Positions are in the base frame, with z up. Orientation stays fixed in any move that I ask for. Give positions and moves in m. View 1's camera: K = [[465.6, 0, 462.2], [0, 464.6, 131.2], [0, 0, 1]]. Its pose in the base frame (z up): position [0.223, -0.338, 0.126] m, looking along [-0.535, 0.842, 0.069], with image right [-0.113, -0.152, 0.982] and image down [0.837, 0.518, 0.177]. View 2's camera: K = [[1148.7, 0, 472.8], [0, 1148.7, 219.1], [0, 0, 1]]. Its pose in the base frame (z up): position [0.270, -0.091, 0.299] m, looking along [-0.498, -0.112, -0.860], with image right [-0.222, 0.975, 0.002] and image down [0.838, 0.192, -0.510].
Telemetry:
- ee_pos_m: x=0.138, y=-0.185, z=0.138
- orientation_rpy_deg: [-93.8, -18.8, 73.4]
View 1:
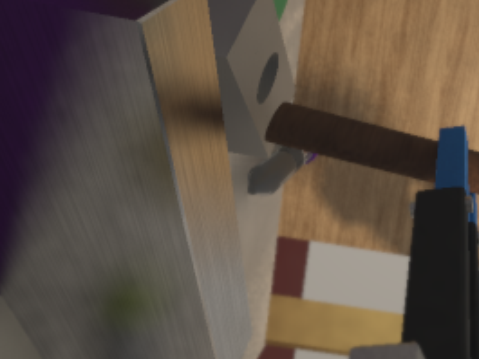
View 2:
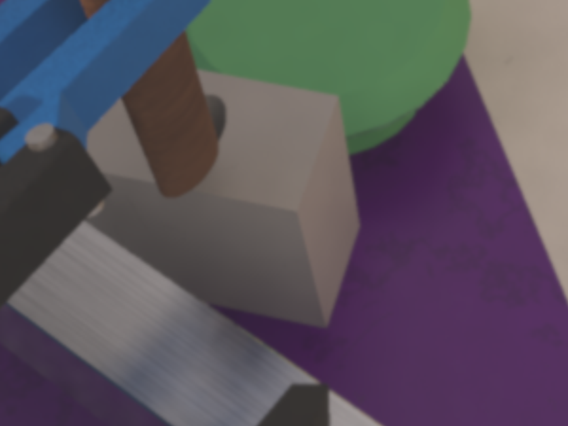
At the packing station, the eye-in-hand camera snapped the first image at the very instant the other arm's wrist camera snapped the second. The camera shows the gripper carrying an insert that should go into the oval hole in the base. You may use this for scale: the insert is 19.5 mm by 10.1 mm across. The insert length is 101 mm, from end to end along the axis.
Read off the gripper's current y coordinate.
-0.185
